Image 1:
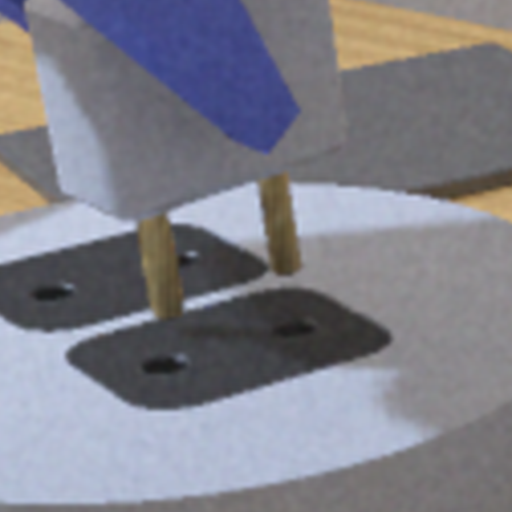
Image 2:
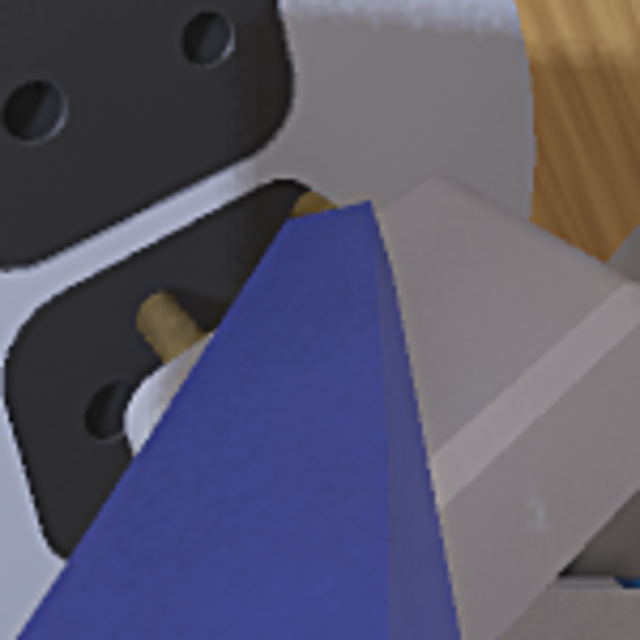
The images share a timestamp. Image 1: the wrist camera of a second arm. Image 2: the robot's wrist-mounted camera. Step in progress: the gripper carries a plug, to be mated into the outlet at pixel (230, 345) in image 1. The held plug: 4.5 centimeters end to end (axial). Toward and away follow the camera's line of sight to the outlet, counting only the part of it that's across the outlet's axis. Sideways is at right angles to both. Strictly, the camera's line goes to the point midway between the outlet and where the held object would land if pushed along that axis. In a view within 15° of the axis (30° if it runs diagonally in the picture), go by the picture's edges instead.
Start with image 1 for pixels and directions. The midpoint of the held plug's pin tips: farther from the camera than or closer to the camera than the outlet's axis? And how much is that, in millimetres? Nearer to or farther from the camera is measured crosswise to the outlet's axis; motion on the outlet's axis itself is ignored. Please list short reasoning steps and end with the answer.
Image 1: leading end at x=229, y=292, outlet at x=230, y=345
Image 2: leading end at x=234, y=258, outlet at x=195, y=360
Let g be the gap along the axis, d the offset away from image 1's camera, and s the offset to the right in image 1
s ≈ 0.8 mm
In image 1 it looks 7.1 mm out along the axis: 0.93 g + 0.38 d = 7.1
In image 2 it looks -3.9 mm out along the axis: 0.63 g - 0.51 d + 0.58 s = -3.9
Solving: g = 2.8 mm, d = 12.0 mm
So: farther, 12.0 mm
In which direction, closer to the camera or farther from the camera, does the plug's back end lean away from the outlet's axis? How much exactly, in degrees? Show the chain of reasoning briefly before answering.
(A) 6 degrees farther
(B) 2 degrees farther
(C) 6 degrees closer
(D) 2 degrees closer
Leading end at x=229, y=292
20 mm back along its center line: x=206, y=153
If it were straight, that would be at x=209, y=151
The difference has a component of 1.6 px closer to the camera
At about 2.38 px/mm, that's 1.6 / 2.38 = 0.7 mm
Its back end leans asin(0.7 / 20) = 2° that way, so its leading end points farther from the camera
So: D
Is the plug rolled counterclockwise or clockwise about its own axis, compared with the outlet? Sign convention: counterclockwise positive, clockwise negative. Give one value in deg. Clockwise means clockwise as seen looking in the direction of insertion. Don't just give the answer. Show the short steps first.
Across its leading end, its midline runs from x=156, y=319 to x=299, y=266
Matched to the outlet, that would run from x=151, y=316 to x=304, y=269
So it's rolled about 6° counterclockwise
So: 6
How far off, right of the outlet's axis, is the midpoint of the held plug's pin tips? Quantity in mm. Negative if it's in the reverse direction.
0.8
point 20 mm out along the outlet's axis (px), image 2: x=292, y=462
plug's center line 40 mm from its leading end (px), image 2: x=475, y=483
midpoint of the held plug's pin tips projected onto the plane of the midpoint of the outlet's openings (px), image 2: x=222, y=248
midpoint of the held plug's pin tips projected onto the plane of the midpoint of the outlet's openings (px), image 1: x=231, y=311
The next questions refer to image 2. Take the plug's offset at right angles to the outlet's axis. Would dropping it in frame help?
Yes
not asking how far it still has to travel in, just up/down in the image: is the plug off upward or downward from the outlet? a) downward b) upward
b
